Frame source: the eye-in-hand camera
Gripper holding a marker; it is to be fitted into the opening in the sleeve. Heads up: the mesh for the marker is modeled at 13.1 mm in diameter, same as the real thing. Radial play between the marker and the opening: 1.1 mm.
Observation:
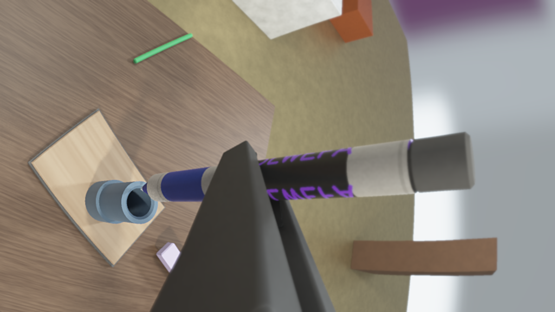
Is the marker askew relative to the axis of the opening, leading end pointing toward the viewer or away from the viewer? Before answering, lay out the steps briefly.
Leading end at (141, 188)
50 mm back along its center line: (199, 184)
If it were straight, that would be at (203, 185)
The difference has a component of 4.1 px toward the viewer
At about 1.92 px/mm, that's 4.1 / 1.92 = 2.1 mm
Its rear end leans asin(2.1 / 50) = 2° that way, so its leading end points away from the viewer
Answer: away
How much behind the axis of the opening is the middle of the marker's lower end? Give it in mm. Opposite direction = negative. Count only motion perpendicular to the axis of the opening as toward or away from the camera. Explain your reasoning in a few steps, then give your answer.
Leading end at (141, 188), opening at (140, 202)
Gap along the axis ≈ 2.7 mm
Pushed straight in, it lands at (139, 188)
Its miss has a component of 0.8 px toward the viewer
Scale that way ≈ 1.63 px/mm
Offset = 0.8 / 1.63 = 0.5 mm
Answer: -0.5
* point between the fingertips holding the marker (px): (256, 173)
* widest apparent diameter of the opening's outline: 29 px
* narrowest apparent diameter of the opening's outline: 25 px
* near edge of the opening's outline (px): (127, 202)
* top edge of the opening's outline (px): (139, 188)
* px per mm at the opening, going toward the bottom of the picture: 1.9
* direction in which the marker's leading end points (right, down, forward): [-0.78, 0.11, 0.61]
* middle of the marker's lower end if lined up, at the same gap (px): (142, 202)
